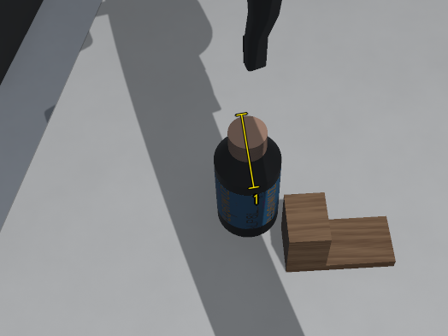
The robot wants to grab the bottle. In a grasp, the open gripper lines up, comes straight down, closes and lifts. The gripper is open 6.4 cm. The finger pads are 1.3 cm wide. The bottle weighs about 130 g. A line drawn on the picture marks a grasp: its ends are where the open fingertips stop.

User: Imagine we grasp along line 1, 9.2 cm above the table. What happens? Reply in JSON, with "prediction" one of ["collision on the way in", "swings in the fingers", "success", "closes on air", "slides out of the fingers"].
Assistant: {"prediction": "success"}
